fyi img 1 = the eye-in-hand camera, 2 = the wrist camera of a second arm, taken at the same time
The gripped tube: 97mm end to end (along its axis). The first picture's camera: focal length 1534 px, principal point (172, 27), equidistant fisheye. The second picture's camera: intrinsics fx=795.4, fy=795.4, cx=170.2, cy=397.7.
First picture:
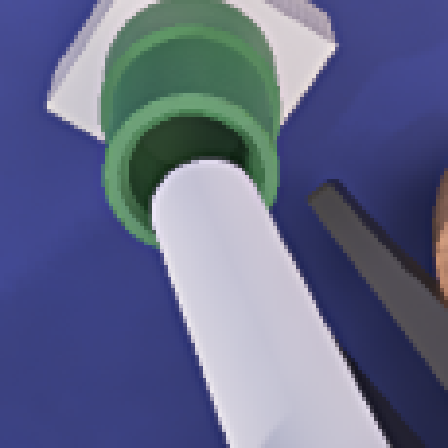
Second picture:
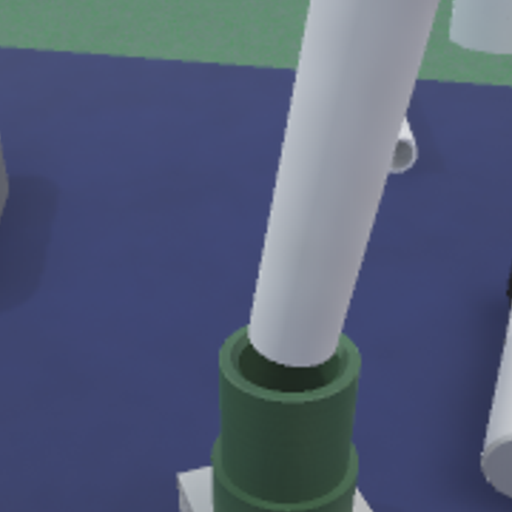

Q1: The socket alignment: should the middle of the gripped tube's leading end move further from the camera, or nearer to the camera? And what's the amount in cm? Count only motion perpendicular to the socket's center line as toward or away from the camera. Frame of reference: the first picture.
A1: nearer, 0.23 cm
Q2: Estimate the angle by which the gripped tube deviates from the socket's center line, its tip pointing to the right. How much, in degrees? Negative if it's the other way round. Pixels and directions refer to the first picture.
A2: -9
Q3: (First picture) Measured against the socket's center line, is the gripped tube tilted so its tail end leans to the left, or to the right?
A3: right
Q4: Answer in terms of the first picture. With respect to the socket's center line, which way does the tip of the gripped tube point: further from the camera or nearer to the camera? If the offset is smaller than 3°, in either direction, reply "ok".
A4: ok
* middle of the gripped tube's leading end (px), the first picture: (205, 209)
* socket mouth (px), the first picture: (191, 177)
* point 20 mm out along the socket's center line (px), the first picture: (191, 236)
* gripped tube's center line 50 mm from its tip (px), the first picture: (280, 386)
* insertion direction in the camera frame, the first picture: [0.01, -0.32, 0.95]
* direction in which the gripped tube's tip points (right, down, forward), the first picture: [-0.16, -0.31, 0.94]
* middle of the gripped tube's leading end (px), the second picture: (292, 336)
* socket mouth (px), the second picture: (289, 355)
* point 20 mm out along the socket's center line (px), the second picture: (293, 261)
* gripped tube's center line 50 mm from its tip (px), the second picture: (360, 53)
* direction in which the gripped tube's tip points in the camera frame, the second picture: [-0.07, 0.70, 0.71]
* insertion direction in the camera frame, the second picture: [0.06, 0.77, 0.64]
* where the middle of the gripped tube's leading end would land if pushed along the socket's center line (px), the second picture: (291, 365)
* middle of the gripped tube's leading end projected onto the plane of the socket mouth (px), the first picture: (204, 191)
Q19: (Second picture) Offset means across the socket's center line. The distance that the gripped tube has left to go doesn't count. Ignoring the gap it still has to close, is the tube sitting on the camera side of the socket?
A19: Yes
